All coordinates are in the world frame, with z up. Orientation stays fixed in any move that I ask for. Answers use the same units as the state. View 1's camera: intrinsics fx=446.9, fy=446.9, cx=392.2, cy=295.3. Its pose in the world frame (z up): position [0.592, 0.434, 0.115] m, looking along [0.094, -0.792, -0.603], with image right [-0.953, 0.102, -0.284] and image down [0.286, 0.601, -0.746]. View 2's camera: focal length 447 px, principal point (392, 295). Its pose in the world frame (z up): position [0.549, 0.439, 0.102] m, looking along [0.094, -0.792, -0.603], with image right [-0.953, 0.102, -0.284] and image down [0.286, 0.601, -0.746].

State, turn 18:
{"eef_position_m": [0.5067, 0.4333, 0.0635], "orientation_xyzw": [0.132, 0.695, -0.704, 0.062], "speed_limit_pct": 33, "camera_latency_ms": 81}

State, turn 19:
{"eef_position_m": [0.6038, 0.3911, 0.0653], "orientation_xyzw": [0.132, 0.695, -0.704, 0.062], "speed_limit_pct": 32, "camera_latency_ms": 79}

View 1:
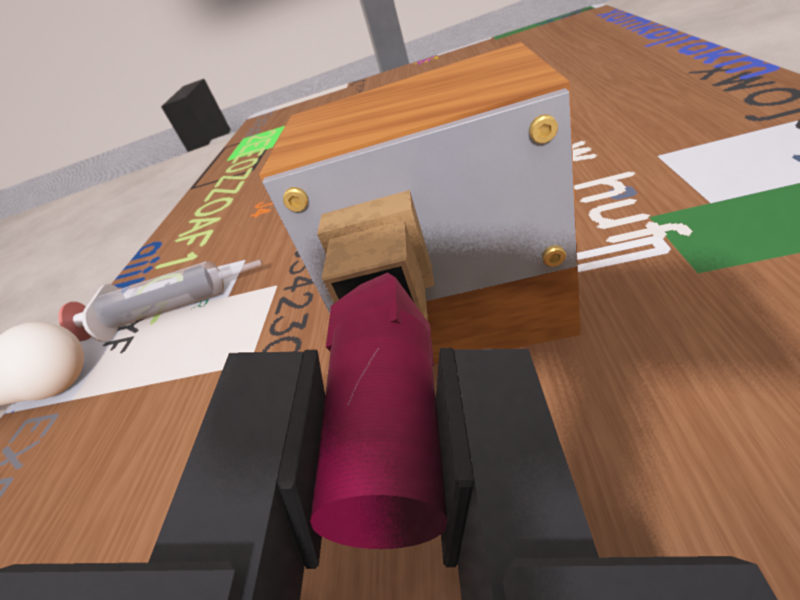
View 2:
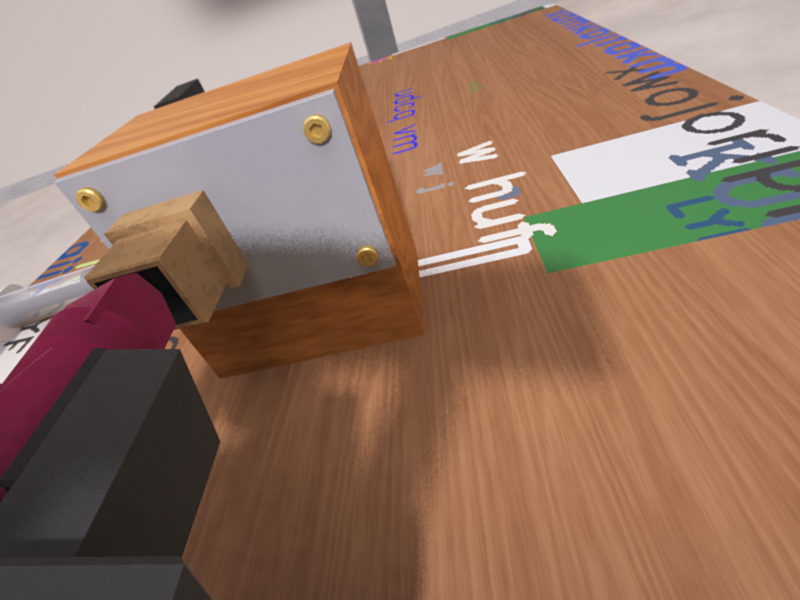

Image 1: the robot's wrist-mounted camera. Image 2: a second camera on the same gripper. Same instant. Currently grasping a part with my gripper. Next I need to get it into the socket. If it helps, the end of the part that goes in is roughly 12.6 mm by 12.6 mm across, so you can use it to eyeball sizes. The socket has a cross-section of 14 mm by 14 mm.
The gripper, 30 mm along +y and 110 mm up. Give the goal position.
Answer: [0.6038, 0.4211, 0.1753]
